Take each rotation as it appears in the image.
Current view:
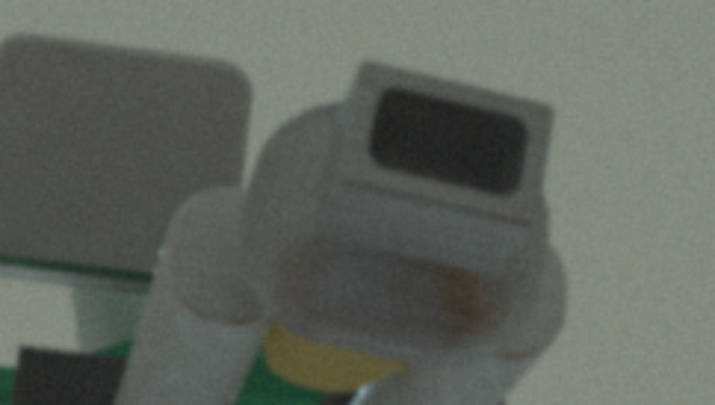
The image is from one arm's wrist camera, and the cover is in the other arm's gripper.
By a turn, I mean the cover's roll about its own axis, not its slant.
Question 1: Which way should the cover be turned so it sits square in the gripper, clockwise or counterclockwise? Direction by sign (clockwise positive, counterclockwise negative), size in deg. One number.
-6
